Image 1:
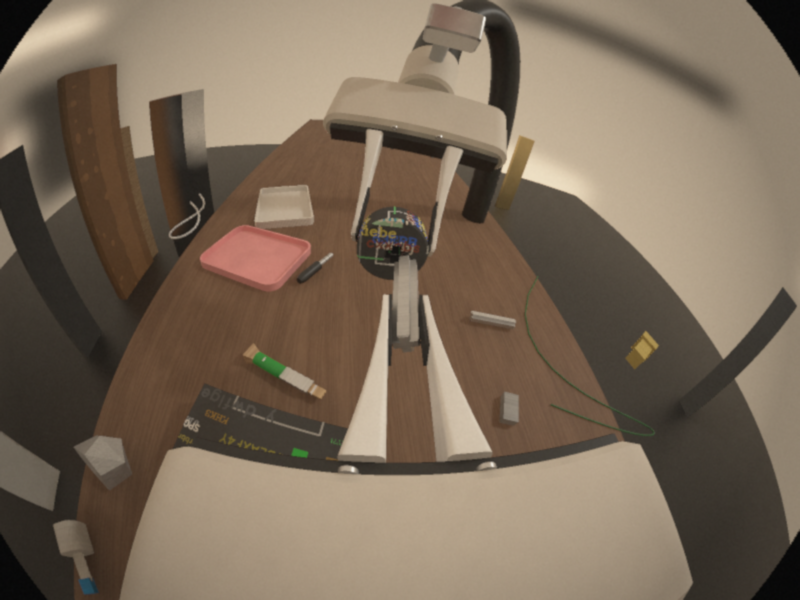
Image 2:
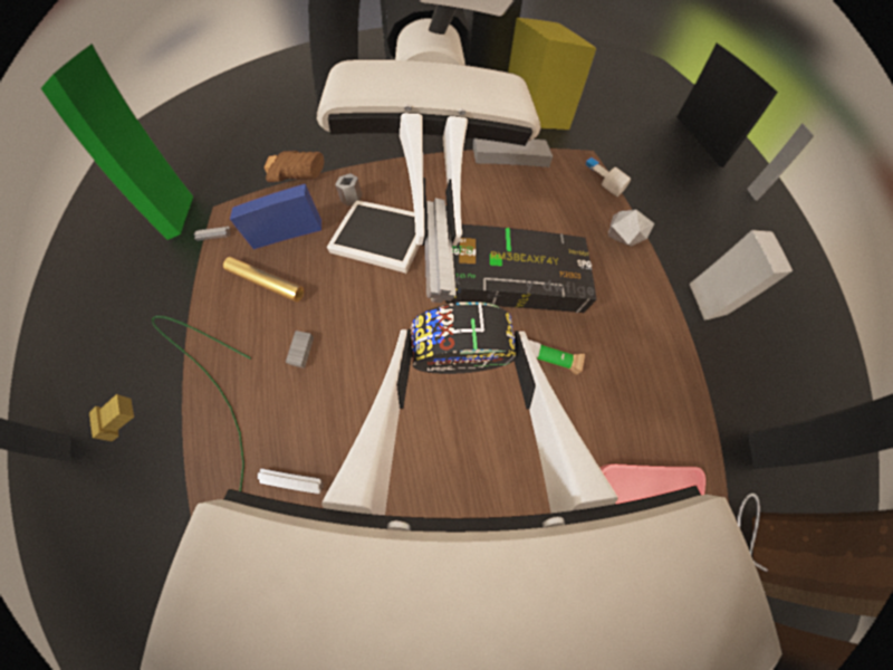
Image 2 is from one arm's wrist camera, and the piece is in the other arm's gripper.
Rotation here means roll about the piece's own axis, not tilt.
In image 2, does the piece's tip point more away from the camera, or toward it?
toward

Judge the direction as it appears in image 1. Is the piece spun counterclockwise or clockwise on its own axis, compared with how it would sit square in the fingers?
counterclockwise
